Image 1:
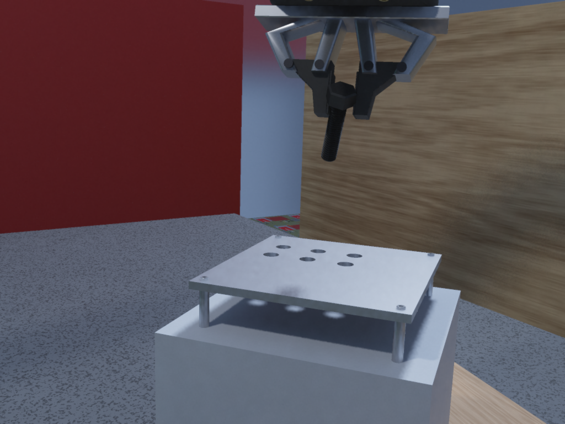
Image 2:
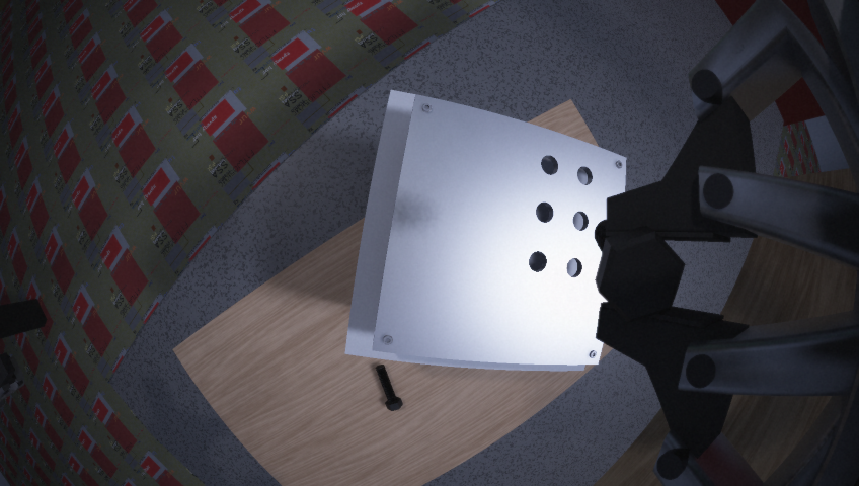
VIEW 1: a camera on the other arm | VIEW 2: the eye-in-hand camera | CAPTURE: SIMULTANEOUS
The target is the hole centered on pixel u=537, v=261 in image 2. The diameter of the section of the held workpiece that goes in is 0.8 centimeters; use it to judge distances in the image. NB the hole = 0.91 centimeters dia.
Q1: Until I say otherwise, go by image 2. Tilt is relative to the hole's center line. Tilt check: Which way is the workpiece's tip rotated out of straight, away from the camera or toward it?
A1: The tip is rotated 32° away from the camera.
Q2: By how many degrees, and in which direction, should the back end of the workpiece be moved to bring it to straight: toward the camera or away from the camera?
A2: 32°, away from the camera
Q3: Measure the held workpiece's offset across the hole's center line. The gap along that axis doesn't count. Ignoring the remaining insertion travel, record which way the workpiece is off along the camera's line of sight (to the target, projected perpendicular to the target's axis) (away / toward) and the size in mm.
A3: Toward, 10 mm
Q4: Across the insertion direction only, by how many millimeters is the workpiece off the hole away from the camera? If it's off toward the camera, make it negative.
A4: -10 mm
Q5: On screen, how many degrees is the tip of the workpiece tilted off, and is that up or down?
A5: 12°, up
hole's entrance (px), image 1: (345, 264)
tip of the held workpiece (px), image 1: (328, 157)
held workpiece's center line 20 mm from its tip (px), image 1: (335, 125)
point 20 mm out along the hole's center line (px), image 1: (347, 227)
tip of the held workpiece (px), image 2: (608, 233)
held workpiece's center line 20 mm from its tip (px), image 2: (620, 249)
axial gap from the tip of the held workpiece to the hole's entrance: 58 mm
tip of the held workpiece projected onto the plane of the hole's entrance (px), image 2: (518, 236)
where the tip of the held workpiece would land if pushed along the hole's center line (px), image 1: (323, 267)
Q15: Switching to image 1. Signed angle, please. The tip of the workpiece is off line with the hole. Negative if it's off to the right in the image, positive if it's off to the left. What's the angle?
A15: 8°
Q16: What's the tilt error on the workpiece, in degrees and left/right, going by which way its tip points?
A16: 8° left
